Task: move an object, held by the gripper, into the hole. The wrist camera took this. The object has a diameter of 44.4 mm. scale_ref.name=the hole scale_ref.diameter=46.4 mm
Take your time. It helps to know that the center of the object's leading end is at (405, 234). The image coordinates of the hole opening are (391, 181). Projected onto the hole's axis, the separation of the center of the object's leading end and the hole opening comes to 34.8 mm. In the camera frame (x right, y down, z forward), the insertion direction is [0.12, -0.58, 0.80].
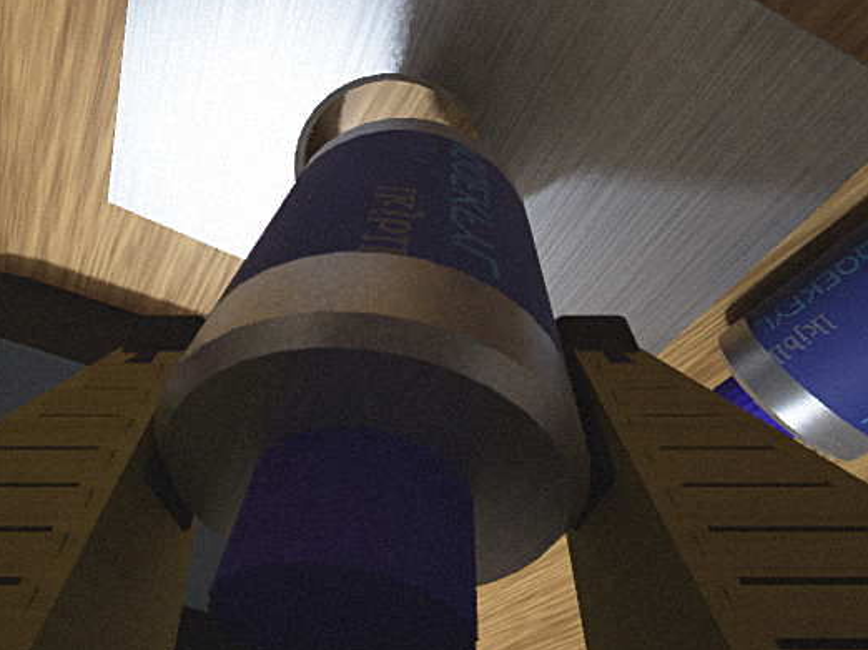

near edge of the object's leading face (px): (431, 129)
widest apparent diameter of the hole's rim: 185 px
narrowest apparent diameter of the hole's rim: 175 px
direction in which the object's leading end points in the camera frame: [0.12, -0.59, 0.80]
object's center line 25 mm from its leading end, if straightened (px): (391, 312)
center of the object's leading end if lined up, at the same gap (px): (372, 249)
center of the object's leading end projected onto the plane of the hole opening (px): (417, 167)
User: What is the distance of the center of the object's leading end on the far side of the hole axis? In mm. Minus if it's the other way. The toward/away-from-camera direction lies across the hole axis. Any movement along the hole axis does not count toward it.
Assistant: -5.0
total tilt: 1°
